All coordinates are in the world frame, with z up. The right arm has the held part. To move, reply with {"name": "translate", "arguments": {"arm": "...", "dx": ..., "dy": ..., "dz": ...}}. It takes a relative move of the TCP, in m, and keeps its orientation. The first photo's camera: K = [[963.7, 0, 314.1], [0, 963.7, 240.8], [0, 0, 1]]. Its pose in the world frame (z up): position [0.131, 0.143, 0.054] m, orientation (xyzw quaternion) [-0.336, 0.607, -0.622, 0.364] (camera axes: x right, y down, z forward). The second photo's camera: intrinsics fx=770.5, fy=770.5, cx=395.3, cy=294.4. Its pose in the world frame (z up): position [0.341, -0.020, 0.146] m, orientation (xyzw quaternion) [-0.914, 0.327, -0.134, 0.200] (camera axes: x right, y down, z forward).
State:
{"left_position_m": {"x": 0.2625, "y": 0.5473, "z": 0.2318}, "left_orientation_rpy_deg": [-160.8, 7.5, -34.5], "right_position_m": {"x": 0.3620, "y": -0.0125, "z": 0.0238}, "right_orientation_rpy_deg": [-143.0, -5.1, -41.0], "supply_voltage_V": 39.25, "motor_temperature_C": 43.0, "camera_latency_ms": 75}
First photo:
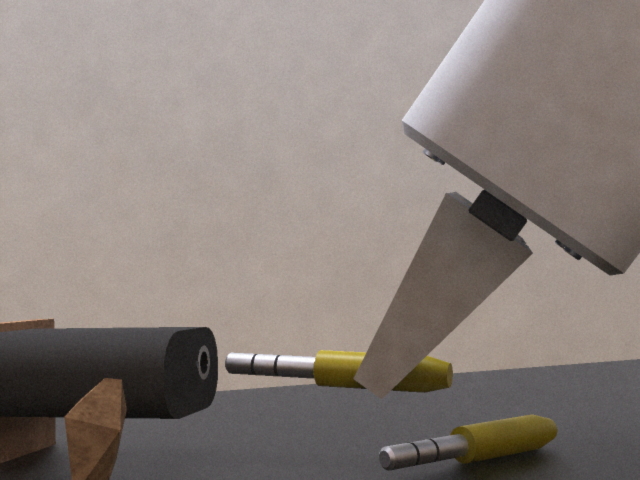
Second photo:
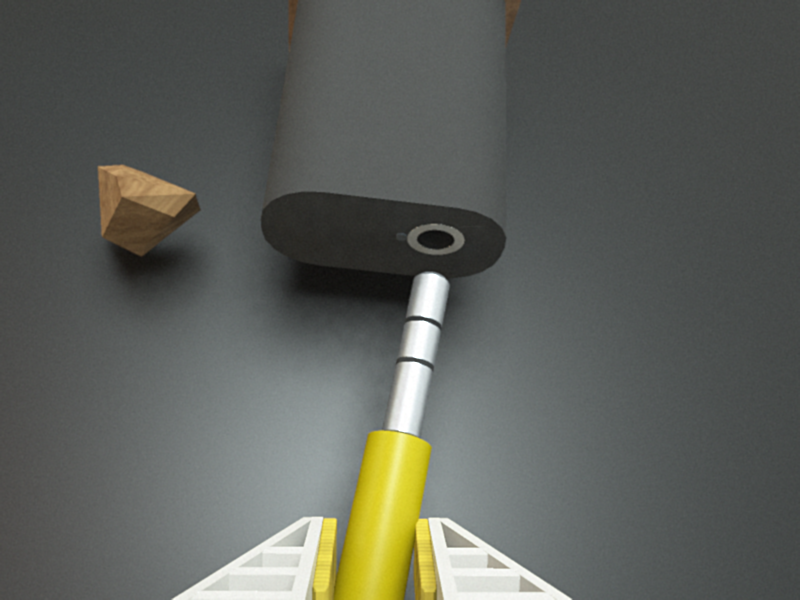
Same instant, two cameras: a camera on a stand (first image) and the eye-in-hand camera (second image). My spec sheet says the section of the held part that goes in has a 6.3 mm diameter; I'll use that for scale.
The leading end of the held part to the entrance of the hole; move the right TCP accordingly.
{"name": "translate", "arguments": {"arm": "right", "dx": 0.0057, "dy": 0.0055, "dz": 0.0001}}

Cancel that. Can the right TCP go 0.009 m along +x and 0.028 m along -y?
{"name": "translate", "arguments": {"arm": "right", "dx": 0.0090, "dy": -0.0280, "dz": 0.0000}}
